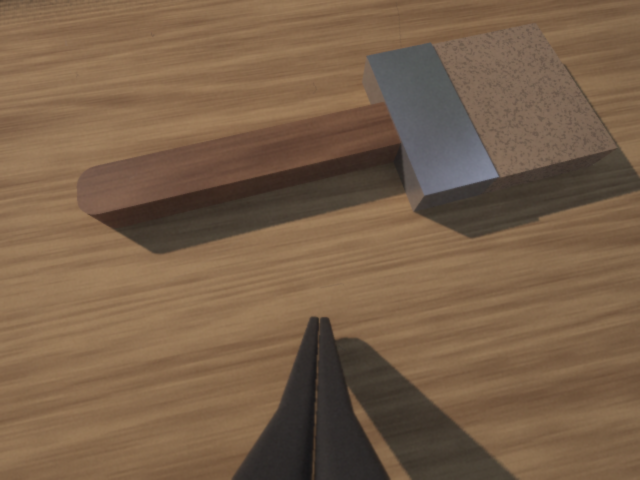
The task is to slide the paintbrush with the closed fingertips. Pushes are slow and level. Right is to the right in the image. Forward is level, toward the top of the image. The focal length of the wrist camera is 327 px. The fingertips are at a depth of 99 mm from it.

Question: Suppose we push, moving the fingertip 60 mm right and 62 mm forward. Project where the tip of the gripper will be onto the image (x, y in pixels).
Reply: [484, 152]

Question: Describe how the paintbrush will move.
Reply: It slides, and turns counterclockwise by about 10° (seen from above).
